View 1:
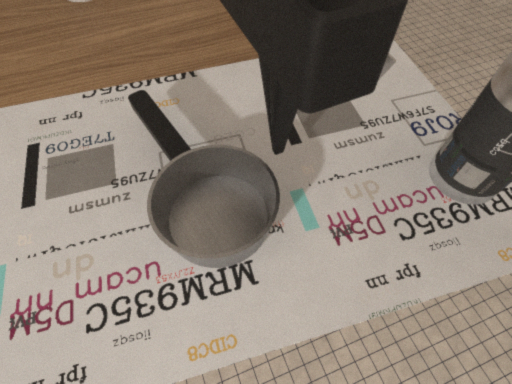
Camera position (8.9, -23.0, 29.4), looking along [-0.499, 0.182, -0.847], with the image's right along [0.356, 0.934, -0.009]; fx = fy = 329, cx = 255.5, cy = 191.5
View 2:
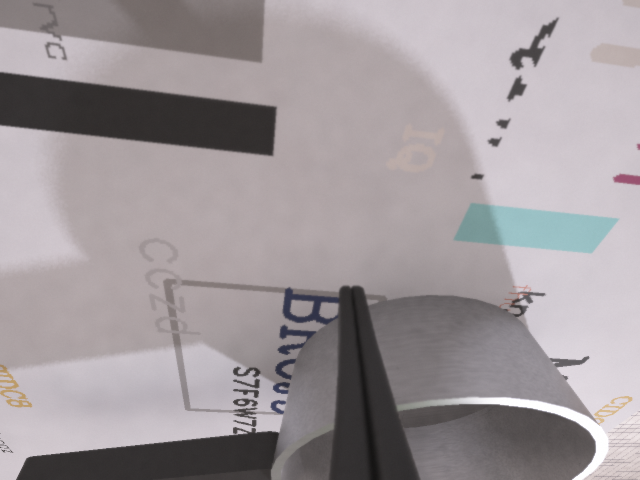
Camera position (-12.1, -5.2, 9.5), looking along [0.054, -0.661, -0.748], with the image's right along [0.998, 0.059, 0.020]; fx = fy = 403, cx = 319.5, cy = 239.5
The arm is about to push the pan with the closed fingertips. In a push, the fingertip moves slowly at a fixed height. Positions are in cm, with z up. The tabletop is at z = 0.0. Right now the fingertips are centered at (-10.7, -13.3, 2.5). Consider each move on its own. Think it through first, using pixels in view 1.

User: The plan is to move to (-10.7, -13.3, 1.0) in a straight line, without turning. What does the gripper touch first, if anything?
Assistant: Path of the gripper's tip: (278, 152) to (277, 161)
Height above the table: 2.5 cm to 1.0 cm
Nothing is in the way.
Answer: Nothing

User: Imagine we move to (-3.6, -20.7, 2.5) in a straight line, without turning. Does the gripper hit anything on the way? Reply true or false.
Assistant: Path of the gripper's tip: (278, 152) to (232, 233)
Height above the table: 2.5 cm to 2.5 cm
After 2.4 cm, a finger hits the pan at (263, 162).
Answer: true

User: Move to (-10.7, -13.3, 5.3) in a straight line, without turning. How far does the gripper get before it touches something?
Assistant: Path of the gripper's tip: (278, 152) to (279, 133)
Height above the table: 2.5 cm to 5.3 cm
Nothing is in the way.
Answer: All the way

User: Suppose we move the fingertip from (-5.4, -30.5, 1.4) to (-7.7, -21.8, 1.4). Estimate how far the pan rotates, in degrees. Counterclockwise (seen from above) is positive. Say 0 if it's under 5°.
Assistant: Center of mass: (211, 202)
Path: (123, 257) to (210, 206)
Looking along the push, its line passes 0.1 cm right of the center of mass.
That leaves almost no lever to turn it.
Answer: 0

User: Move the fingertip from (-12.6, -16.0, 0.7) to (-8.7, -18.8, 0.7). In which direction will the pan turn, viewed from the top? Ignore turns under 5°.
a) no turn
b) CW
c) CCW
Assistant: Center of mass: (211, 202)
Path: (248, 157) to (235, 192)
Looking along the push, its line passes 1.7 cm left of the center of mass.
Pushing on the left turns it clockwise.
Answer: b

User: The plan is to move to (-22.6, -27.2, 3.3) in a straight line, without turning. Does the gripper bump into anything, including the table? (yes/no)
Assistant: Path of the gripper's tip: (278, 152) to (123, 105)
Height above the table: 2.5 cm to 3.3 cm
After 12.0 cm, a finger hits the pan at (167, 118).
Answer: yes
